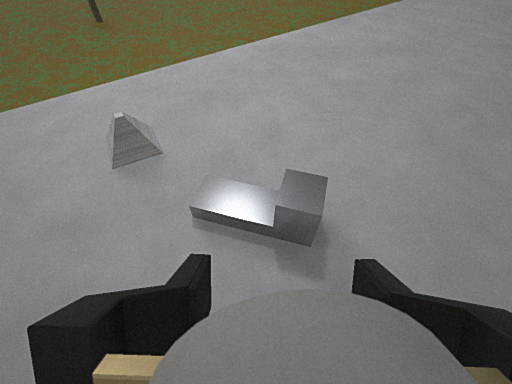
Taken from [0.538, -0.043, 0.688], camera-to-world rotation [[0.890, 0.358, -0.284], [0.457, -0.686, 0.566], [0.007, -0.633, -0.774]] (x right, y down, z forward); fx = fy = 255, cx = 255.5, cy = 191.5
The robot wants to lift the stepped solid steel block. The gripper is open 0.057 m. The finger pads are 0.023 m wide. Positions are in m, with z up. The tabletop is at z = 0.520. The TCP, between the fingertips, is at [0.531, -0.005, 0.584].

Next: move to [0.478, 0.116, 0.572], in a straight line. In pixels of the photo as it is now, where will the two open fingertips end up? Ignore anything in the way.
[242, 117] and [316, 118]

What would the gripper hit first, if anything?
Nothing
